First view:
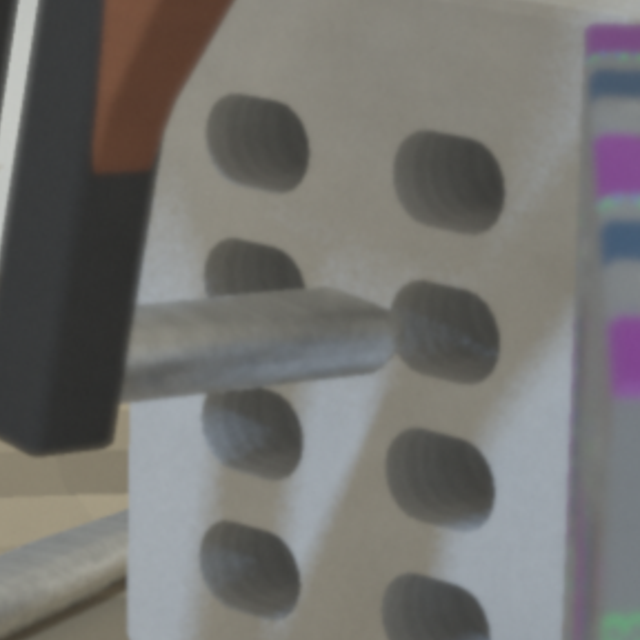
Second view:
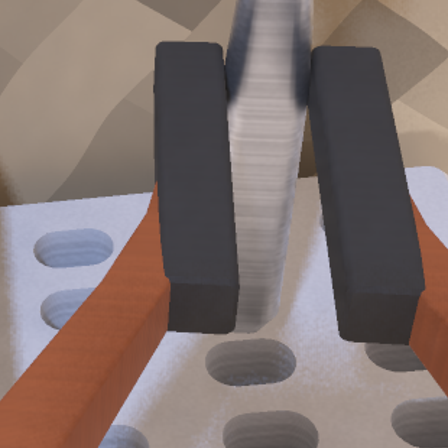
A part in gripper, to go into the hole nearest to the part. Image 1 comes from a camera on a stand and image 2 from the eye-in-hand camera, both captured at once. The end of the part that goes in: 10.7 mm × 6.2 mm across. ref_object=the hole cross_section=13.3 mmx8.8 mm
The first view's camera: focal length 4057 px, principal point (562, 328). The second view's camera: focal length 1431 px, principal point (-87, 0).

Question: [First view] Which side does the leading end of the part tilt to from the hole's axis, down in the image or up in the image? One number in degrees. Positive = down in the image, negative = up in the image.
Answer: +5

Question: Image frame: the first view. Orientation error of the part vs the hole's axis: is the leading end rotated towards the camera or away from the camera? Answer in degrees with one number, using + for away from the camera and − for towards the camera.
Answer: -2

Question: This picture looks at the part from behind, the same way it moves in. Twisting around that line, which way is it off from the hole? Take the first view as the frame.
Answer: Clockwise.

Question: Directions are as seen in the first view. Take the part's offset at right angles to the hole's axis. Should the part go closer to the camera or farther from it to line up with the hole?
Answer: Farther
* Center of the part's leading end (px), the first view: (379, 327)
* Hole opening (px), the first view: (444, 332)
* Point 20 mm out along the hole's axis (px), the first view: (291, 369)
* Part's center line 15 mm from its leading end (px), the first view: (253, 340)
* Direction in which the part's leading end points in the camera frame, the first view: [0.67, -0.08, 0.73]
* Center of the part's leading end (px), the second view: (237, 322)
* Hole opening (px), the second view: (250, 361)
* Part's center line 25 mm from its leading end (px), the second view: (252, 198)
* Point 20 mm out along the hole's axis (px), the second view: (251, 263)
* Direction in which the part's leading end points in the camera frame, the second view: [0.06, 0.79, 0.61]
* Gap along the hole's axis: 11.5 mm
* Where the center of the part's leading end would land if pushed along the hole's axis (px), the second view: (237, 378)
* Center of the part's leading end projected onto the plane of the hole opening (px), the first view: (465, 306)

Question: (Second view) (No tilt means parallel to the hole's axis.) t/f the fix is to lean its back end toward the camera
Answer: false
